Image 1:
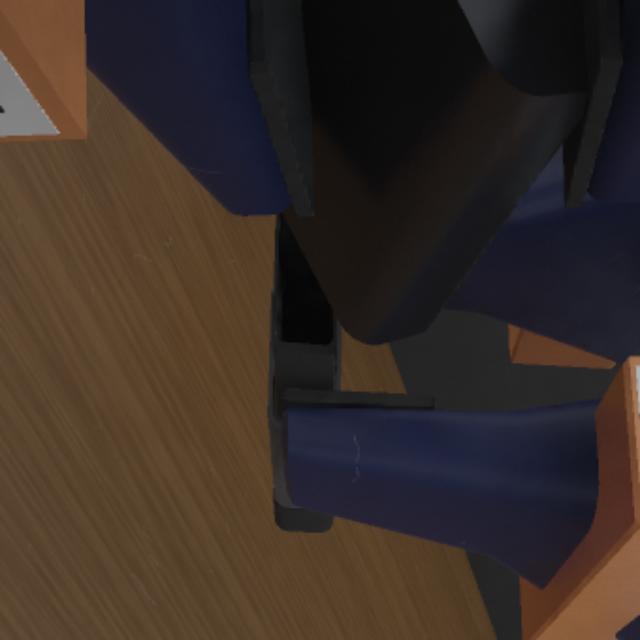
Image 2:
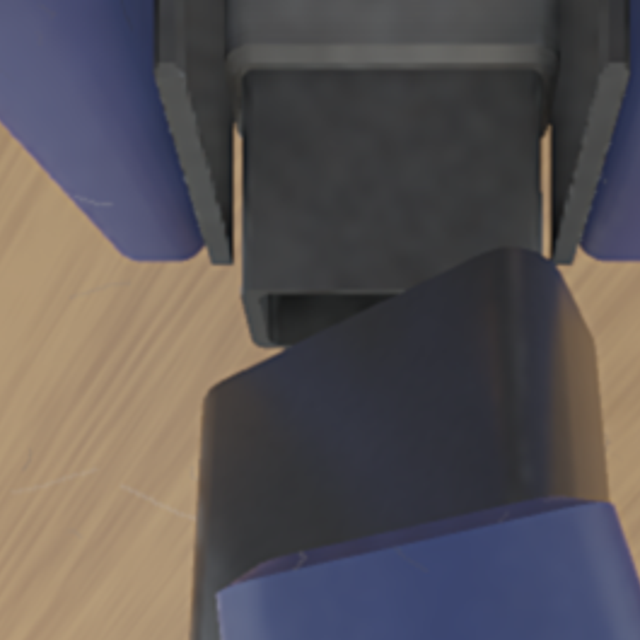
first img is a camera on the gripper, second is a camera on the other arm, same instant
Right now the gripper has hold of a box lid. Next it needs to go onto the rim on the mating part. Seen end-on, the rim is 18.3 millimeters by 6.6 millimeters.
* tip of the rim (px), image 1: (305, 276)
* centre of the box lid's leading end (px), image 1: (346, 237)
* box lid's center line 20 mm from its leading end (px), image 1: (430, 64)
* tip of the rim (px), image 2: (392, 320)
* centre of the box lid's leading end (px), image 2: (392, 384)
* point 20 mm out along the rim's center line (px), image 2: (392, 635)
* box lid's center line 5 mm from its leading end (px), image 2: (393, 454)
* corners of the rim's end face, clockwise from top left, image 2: (238, 289), (545, 289), (530, 348), (253, 348)
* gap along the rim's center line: 6 mm
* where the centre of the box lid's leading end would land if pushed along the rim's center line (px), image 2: (392, 282)
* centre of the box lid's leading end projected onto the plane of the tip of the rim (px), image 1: (343, 280)

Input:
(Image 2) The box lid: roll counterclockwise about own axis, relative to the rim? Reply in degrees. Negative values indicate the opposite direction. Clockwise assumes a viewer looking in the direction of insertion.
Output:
29.7

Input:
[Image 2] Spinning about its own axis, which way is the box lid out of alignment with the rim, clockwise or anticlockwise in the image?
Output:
It's out anticlockwise.

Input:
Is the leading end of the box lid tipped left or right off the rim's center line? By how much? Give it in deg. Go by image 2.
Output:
left, 0.7°

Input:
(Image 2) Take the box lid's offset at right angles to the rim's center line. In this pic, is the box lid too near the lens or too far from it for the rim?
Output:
Too near

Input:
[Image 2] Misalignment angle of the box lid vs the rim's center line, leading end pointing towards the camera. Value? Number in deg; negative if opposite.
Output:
-16.1

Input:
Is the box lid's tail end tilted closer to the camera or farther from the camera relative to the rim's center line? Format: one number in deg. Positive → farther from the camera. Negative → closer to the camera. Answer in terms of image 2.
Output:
-16.1

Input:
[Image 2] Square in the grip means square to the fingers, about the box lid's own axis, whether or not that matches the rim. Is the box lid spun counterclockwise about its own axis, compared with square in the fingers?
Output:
yes

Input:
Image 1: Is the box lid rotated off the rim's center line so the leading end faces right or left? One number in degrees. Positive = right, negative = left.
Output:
-16.1

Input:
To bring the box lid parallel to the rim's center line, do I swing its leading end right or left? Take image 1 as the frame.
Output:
right
